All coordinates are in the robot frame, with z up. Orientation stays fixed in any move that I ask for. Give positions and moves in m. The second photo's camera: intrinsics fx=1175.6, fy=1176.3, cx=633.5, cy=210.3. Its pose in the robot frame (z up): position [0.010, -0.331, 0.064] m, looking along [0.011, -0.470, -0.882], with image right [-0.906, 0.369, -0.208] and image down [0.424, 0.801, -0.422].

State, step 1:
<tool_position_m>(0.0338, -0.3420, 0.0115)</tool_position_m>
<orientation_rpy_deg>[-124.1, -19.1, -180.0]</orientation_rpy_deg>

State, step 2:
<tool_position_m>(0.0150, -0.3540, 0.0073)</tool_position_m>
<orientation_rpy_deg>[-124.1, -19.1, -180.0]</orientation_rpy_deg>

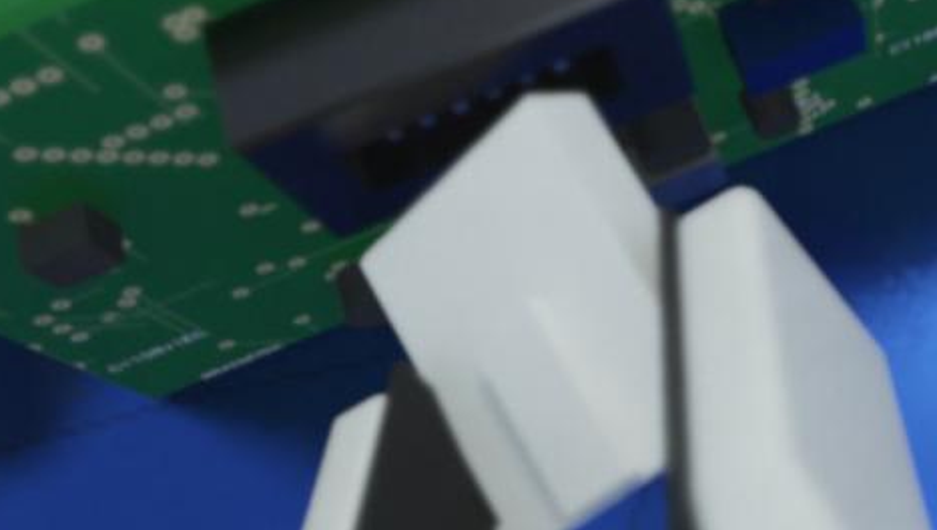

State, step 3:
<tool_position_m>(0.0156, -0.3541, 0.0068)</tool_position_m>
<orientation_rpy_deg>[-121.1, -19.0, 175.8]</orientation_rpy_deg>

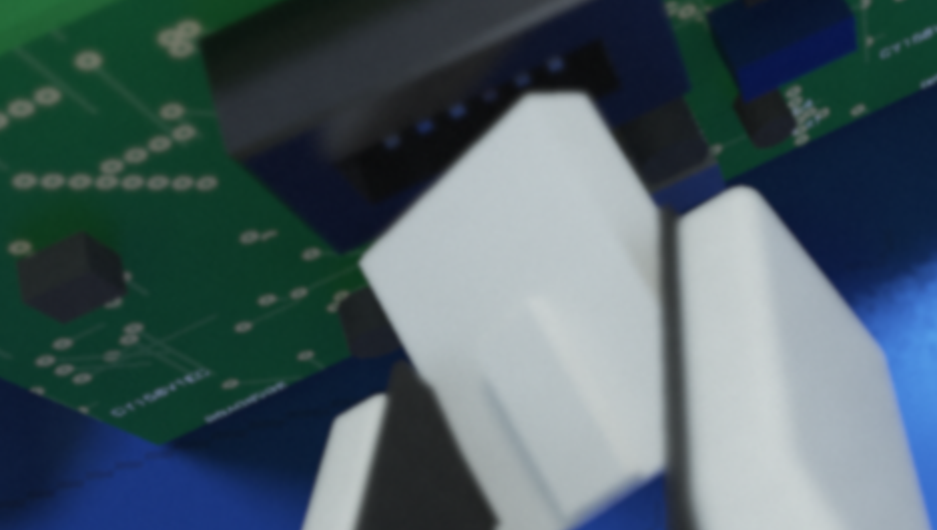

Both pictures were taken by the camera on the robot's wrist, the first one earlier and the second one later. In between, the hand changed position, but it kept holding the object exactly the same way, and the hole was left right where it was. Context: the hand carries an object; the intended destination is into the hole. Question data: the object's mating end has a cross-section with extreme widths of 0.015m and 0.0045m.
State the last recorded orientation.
[-121.1, -19.0, 175.8]
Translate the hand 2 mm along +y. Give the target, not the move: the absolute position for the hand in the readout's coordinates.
(0.0156, -0.3521, 0.0068)
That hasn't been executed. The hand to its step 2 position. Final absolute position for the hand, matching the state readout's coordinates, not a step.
(0.0150, -0.3540, 0.0073)
